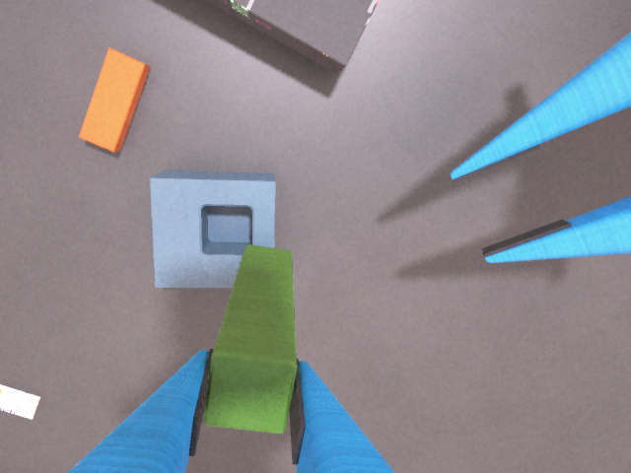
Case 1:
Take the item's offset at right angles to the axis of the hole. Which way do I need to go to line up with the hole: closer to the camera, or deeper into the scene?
Closer to the camera.
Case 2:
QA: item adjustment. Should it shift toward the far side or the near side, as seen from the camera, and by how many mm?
Near side, 14.6 mm
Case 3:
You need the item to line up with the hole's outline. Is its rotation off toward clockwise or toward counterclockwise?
It's off toward clockwise.
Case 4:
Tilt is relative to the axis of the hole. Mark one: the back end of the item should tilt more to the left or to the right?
right
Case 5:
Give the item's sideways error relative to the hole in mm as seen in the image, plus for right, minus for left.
+21.1 mm
